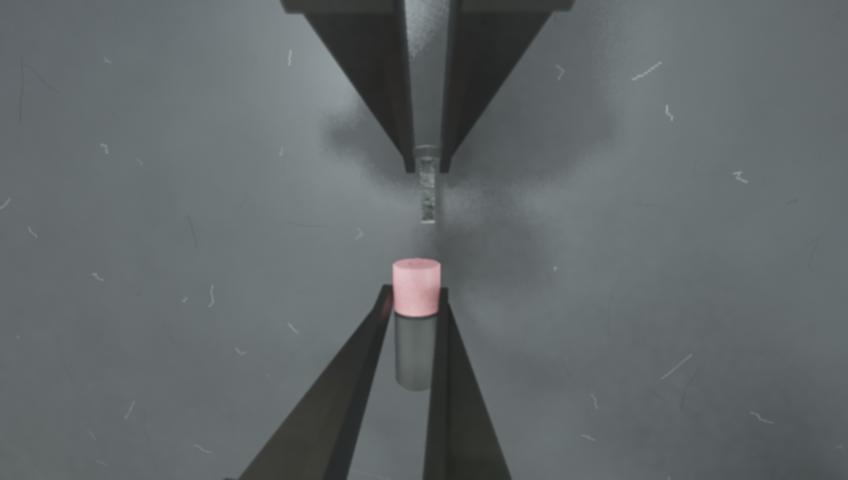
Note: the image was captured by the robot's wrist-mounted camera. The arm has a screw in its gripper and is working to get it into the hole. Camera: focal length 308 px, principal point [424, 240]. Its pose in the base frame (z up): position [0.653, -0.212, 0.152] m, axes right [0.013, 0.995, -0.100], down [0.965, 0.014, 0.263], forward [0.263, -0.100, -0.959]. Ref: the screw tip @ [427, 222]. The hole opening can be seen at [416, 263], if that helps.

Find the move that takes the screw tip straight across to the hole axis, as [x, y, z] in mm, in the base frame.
[-0.1, -4.3, 0.9]
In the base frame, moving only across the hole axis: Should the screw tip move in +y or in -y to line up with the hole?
-y
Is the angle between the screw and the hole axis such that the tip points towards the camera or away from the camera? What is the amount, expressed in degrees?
towards, 7°
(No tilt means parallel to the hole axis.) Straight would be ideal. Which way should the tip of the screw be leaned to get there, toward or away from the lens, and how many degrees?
Away from the lens, 7°
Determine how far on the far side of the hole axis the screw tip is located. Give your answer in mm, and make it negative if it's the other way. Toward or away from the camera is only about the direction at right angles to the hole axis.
0.5
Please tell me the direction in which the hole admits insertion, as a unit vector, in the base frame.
[0.99, 0.00, 0.10]
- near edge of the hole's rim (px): [416, 265]
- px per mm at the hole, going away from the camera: 0.6
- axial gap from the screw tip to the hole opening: 16.1 mm
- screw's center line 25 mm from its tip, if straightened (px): [427, 155]
